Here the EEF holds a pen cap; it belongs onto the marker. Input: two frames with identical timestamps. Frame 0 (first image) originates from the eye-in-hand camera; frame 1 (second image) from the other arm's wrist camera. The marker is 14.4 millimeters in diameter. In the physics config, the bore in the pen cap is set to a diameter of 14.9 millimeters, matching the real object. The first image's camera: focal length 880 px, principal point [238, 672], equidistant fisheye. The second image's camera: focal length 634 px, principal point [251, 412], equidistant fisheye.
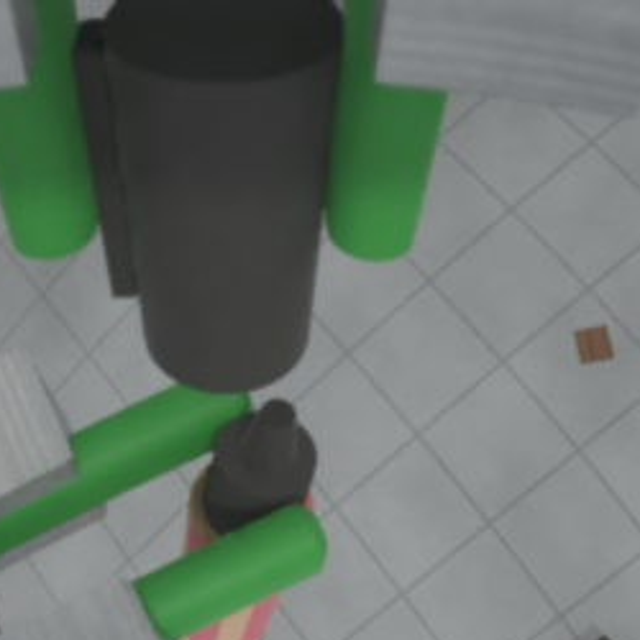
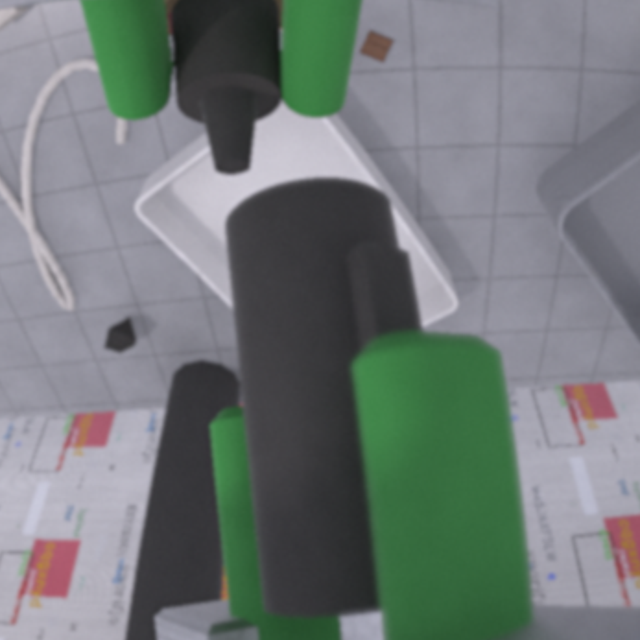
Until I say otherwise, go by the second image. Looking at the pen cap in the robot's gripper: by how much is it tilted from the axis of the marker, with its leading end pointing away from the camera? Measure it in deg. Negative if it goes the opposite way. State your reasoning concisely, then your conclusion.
If it were straight, the pen cap would be seen about 69° from end-on
It's seen about 64° from end-on
Its tail end leans 69 - 64 = 5° nearer to the camera, so its leading end points further from the camera
=> 5
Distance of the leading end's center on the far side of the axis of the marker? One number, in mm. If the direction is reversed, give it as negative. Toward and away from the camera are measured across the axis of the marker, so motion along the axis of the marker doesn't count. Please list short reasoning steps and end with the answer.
The second image: leading end at [308, 217], marker at [232, 167]
The first image: leading end at [226, 329], marker at [278, 413]
Let g be the gap along the axis, d the offset away from the second image's camera, and s the offset to the right in the second image
s ≈ 8.1 mm
In the second image it looks 5.8 mm out along the axis: 0.9 g + 0.43 d - 0.03 s = 5.8
In the first image it looks -8.1 mm across the axis (right is positive): 0.73 d - 0.69 s = -8.1
Solving: g = 8.4 mm, d = -3.4 mm
=> -3.4
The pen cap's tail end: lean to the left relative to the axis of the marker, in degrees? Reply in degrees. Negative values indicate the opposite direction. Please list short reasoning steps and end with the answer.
Leading end at [308, 217]
30 mm back along its center line: [345, 496]
If it were straight, that would be at [326, 497]
The difference has a component of 16.1 px to the right
At about 9.86 px/mm, that's 16.1 / 9.86 = 1.6 mm
Its tail end leans asin(1.6 / 30) = 3° that way, so its leading end points to the left
=> -3
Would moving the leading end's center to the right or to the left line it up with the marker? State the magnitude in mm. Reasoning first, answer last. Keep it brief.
Leading end at [308, 217], marker at [232, 167]
Gap along the axis ≈ 8.3 mm
Pushed straight on, it lands at [302, 150]
Its miss has a component of 70.9 px to the right
Scale that way ≈ 8.72 px/mm
Offset = 70.9 / 8.72 = 8.1 mm
=> Left, 8.1 mm
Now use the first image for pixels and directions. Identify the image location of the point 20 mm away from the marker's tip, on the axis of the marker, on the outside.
[310, 305]
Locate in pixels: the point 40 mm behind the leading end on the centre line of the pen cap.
[223, 20]
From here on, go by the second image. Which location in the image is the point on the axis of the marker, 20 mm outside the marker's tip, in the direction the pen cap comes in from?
[241, 332]
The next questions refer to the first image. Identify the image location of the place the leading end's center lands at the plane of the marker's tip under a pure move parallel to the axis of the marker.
[219, 371]
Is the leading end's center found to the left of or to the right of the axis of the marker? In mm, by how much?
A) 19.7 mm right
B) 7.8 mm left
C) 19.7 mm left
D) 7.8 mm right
B
